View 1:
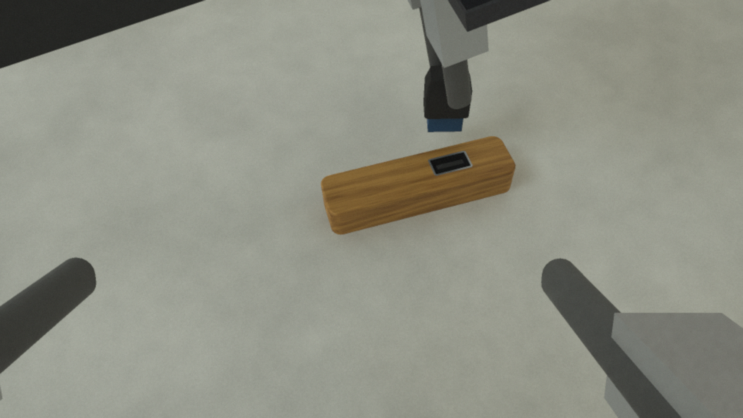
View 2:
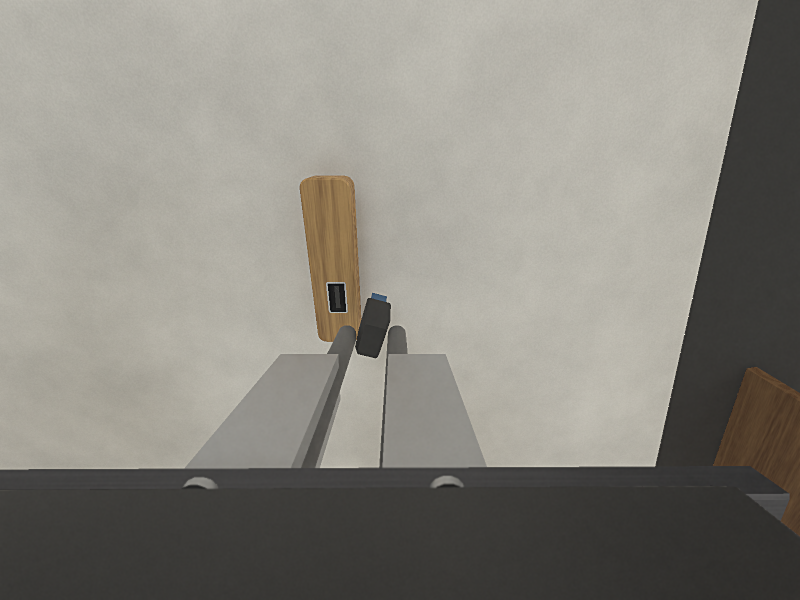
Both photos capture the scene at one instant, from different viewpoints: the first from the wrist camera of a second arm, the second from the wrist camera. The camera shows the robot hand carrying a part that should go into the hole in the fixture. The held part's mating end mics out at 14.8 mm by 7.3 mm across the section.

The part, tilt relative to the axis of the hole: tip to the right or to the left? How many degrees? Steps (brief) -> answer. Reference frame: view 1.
Tip at (444, 126)
10 mm back along its center line: (445, 109)
If it were straight, that would be at (445, 109)
The difference has a component of 0.0 px to the right
At about 2.36 px/mm, that's 0.0 / 2.36 = 0.0 mm
Its rear end leans asin(0.0 / 10) = 0° that way
Final answer: 0°

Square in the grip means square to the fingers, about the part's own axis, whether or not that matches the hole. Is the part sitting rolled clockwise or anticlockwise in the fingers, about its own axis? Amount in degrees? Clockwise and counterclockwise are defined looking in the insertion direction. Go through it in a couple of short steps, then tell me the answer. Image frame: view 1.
Across its tip, its midline runs from (427, 126) to (460, 125)
Square in the fingers, that would run from (428, 130) to (459, 122)
So it's rolled about 16° clockwise
Final answer: clockwise, 16°

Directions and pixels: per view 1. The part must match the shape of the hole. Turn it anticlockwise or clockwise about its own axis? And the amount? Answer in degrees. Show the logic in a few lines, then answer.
Across its tip, its midline runs from (427, 126) to (460, 125)
Matched to the hole, that would run from (428, 130) to (459, 122)
So it's rolled about 16° clockwise
Final answer: anticlockwise, 16°

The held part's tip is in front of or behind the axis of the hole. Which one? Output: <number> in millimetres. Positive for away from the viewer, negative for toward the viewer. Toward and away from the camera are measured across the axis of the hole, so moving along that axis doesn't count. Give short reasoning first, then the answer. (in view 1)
View 1: tip at (444, 126), hole at (450, 163)
View 2: tip at (375, 307), hole at (337, 297)
Let g be the gap along the axis, d the offset away from view 1's camera, and s the offset to the right in view 1
s ≈ -4.3 mm
In view 1 it looks 15.8 mm out along the axis: 0.65 g + 0.76 d + 0.01 s = 15.8
In view 2 it looks 19.1 mm across the axis (right is positive): 1.0 d - 0.03 s = 19.1
Solving: g = 2.2 mm, d = 19.0 mm
Final answer: 19.0
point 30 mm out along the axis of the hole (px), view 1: (456, 112)
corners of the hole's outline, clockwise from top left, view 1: (429, 160), (463, 152), (470, 165), (436, 174)
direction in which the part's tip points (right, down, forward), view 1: [0.03, 0.58, 0.81]
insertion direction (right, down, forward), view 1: [0.03, 0.58, 0.81]
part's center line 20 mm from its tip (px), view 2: (373, 328)
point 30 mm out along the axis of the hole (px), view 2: (324, 329)
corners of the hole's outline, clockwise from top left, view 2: (327, 283), (344, 283), (346, 311), (330, 311)
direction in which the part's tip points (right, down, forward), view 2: [-0.01, -0.44, 0.90]
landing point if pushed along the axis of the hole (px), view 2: (375, 305)
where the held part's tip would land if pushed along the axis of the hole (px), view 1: (443, 129)
